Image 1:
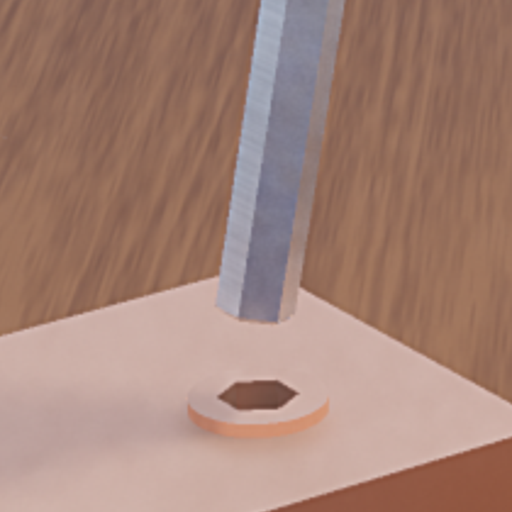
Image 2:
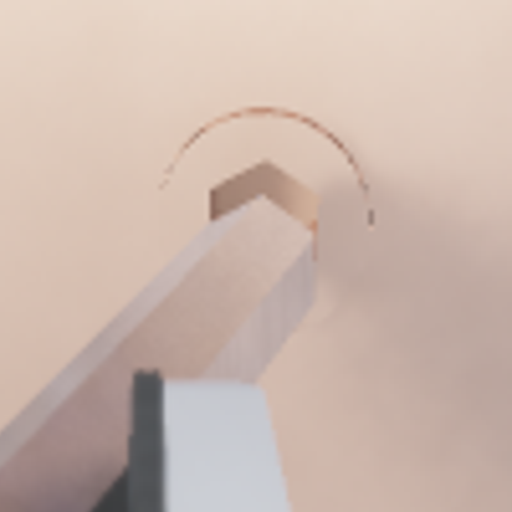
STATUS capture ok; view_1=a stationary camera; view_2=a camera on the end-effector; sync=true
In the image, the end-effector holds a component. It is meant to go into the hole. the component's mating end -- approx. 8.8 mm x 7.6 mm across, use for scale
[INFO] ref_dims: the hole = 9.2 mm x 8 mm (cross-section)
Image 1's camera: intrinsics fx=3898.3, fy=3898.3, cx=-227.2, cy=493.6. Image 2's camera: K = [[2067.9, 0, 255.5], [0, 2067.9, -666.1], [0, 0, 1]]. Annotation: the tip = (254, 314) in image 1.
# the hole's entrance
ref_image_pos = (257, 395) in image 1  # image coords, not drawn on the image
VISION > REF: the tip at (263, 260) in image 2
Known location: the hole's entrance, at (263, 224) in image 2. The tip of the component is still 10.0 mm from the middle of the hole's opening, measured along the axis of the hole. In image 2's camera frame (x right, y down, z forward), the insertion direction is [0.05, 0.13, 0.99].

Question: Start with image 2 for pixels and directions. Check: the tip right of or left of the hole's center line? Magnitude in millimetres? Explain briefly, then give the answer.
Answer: Tip at (263, 260), hole at (263, 224)
Gap along the axis ≈ 10.0 mm
Pushed straight in, it lands at (269, 217)
Its miss has a component of 4.7 px right
Scale that way ≈ 13.63 px/mm
Offset = 4.7 / 13.63 = 0.3 mm
Answer: right, 0.3 mm
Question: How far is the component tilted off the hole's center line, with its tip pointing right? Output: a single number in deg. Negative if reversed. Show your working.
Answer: Tip at (263, 260)
30 mm back along its center line: (122, 422)
If it were straight, that would be at (239, 432)
The difference has a component of 117.3 px left
At about 18.31 px/mm, that's 117.3 / 18.31 = 6.4 mm
Its rear end leans asin(6.4 / 30) = 12° that way, so its tip points right
Answer: +12
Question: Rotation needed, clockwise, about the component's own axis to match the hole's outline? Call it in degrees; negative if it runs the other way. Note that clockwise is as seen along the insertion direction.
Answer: +2
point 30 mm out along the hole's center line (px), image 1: (248, 141)
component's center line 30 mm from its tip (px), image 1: (295, 48)
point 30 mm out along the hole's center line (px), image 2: (241, 374)
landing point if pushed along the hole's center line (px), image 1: (257, 397)
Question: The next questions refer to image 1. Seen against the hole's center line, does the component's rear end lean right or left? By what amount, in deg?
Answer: right, 10 deg
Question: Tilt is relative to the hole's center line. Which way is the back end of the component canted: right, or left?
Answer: It's canted right.
